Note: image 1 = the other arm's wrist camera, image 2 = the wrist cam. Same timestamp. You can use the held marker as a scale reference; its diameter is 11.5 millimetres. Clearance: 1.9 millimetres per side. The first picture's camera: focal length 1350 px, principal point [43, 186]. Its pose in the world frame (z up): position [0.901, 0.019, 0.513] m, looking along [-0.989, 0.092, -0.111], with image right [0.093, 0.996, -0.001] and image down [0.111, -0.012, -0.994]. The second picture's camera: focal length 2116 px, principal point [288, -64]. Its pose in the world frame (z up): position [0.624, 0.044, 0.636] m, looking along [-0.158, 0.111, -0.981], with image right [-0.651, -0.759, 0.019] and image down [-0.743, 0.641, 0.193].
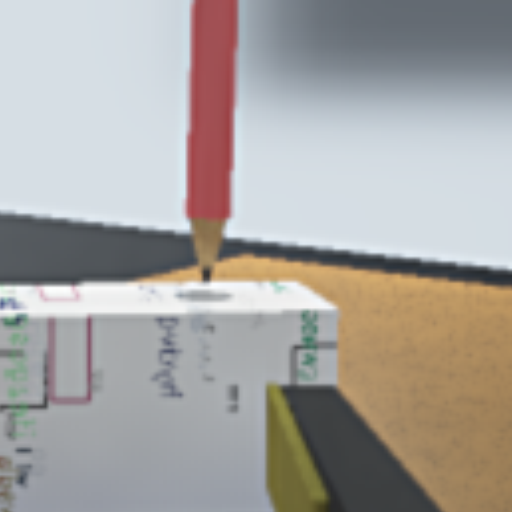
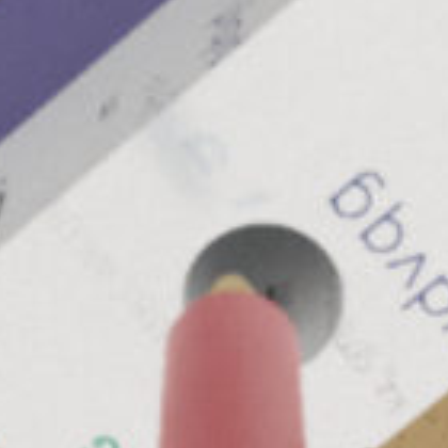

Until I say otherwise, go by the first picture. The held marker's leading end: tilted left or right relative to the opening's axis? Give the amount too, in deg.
1 degree left
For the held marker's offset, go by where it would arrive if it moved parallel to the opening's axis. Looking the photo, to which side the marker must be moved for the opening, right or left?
Left
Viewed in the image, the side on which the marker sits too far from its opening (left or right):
Right
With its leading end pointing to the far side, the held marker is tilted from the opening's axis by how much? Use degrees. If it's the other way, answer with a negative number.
-3
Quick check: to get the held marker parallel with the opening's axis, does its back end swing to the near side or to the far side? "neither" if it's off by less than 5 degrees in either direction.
neither
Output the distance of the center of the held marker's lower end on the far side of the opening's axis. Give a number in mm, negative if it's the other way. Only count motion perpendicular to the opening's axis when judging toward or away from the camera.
-4.9
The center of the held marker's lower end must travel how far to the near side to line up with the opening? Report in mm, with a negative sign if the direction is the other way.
-4.9
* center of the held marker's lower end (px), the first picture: [206, 284]
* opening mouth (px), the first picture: [203, 295]
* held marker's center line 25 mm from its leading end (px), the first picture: [209, 184]
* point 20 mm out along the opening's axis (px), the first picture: [204, 217]
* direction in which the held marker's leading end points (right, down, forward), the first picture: [-0.02, 1.00, 0.06]
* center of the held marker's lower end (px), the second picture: [231, 274]
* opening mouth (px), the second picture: [263, 300]
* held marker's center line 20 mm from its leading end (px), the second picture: [231, 371]
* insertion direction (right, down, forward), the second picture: [-0.02, -0.19, 0.98]
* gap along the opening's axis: 3.8 mm
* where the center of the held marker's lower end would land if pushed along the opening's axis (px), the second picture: [231, 260]
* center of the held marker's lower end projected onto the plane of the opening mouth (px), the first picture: [205, 299]
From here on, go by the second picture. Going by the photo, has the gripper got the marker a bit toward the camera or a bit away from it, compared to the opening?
A bit toward the camera, 4.0 mm.
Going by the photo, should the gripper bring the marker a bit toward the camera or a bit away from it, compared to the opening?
A bit away from the camera, 4.0 mm.
